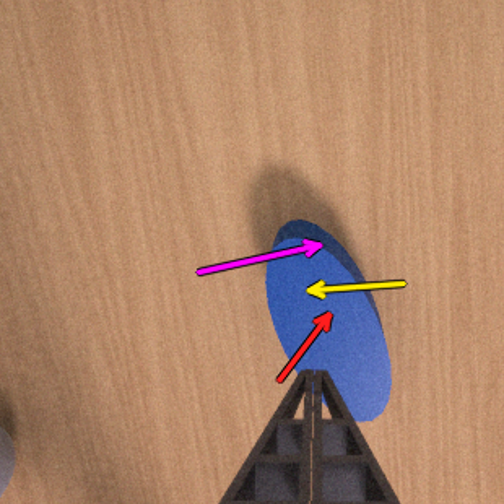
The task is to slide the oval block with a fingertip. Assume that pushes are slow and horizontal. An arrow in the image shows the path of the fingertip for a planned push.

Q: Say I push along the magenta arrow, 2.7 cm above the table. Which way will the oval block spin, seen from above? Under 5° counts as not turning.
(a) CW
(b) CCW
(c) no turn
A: a
